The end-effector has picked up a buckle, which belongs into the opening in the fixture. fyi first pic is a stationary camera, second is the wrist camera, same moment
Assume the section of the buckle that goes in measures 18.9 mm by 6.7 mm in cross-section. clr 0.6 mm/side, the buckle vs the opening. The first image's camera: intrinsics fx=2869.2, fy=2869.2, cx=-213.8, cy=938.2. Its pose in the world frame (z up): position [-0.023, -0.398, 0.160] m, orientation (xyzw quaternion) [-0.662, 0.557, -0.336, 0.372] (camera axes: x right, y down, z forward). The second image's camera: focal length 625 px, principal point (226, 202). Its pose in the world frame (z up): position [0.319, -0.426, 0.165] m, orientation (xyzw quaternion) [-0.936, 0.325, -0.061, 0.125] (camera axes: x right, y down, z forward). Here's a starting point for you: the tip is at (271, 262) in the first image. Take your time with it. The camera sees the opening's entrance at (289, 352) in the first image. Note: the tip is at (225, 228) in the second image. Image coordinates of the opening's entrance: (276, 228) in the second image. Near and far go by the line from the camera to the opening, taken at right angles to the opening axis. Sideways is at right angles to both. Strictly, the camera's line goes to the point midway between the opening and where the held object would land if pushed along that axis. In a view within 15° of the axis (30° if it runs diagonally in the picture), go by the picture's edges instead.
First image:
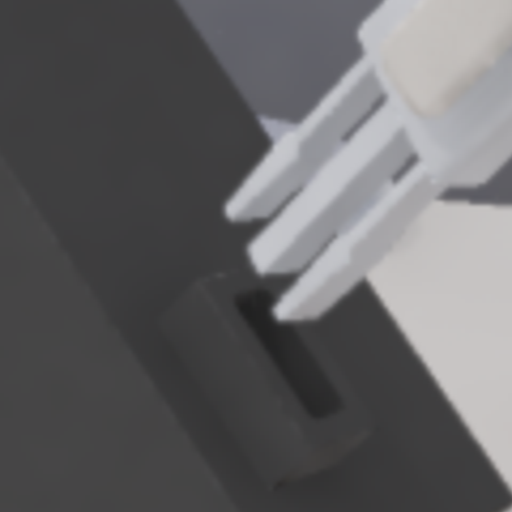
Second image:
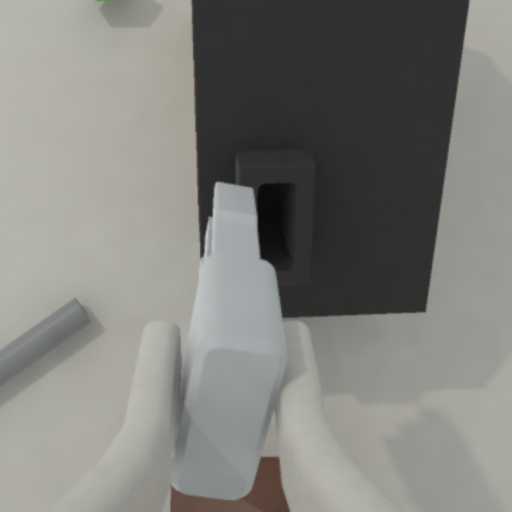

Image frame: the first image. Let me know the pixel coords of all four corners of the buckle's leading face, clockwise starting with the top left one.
(224, 207), (262, 205), (318, 317), (280, 321)
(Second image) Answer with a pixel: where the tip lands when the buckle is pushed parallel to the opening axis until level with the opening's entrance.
(222, 198)
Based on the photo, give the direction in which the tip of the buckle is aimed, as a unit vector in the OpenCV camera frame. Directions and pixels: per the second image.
[0.00, -0.41, 0.91]
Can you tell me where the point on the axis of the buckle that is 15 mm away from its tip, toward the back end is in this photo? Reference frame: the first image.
(342, 188)
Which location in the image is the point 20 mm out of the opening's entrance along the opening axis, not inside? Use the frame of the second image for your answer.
(290, 279)
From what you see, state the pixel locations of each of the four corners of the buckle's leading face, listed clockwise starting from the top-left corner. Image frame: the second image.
(216, 181), (253, 188), (235, 271), (199, 265)
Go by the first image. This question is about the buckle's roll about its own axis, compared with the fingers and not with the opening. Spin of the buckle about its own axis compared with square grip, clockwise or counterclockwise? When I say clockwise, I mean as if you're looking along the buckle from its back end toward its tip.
clockwise
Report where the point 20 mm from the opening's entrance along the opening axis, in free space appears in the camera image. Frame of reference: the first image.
(386, 260)
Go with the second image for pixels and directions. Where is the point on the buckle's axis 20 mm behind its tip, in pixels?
(225, 287)
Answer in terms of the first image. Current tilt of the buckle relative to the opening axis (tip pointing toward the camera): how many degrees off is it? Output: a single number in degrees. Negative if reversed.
-2.9
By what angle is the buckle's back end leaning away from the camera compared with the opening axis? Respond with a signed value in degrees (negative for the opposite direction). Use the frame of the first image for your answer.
-2.9
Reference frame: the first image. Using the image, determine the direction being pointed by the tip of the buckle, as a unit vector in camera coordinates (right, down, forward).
[-0.44, 0.41, 0.80]
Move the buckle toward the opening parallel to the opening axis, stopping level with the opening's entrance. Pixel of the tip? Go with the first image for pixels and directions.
(208, 325)
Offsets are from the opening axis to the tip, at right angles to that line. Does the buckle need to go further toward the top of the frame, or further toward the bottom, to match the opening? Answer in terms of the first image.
Further toward the bottom
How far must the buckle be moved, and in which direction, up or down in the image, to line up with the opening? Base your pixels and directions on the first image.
10 mm down
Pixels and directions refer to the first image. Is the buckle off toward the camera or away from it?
toward
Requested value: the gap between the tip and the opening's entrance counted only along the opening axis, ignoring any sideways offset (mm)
13
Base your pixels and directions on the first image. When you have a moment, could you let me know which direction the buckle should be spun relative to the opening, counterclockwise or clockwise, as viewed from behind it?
Counterclockwise
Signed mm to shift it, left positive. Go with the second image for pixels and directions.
-9 mm
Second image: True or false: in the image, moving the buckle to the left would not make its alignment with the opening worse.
False
